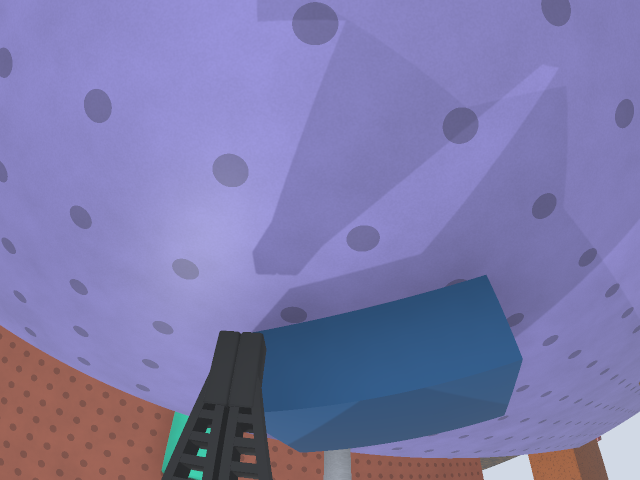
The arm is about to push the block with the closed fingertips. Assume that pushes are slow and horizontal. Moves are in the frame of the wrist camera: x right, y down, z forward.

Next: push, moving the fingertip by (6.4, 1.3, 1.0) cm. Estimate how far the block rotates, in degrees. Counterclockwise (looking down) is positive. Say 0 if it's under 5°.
-18
